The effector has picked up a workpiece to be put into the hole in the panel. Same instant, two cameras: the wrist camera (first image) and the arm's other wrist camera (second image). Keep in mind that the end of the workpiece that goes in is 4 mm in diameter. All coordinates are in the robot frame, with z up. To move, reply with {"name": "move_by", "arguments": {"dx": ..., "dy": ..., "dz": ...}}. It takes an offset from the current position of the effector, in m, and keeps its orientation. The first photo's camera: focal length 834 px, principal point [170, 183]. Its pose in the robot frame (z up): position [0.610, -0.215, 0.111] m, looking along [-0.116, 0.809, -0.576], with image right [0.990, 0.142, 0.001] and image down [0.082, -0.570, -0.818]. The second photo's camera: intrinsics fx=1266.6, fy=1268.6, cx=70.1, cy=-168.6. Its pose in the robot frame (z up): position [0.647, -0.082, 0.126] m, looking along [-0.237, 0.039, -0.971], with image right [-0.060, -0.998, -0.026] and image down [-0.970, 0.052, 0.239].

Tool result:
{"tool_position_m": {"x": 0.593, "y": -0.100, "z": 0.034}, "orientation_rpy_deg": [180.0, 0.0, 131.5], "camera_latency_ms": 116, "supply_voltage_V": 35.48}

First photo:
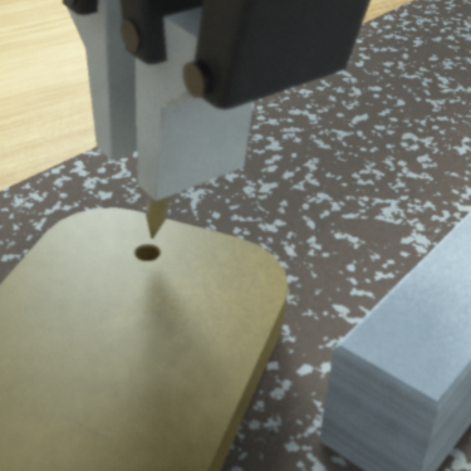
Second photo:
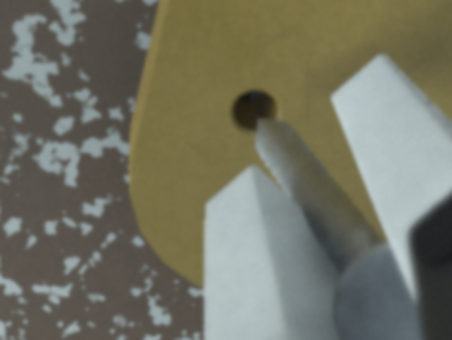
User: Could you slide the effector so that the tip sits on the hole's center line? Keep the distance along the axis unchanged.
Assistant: {"name": "move_by", "arguments": {"dx": -0.001, "dy": 0.000, "dz": 0.000}}
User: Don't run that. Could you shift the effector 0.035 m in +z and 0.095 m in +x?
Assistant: {"name": "move_by", "arguments": {"dx": 0.095, "dy": 0.000, "dz": 0.035}}
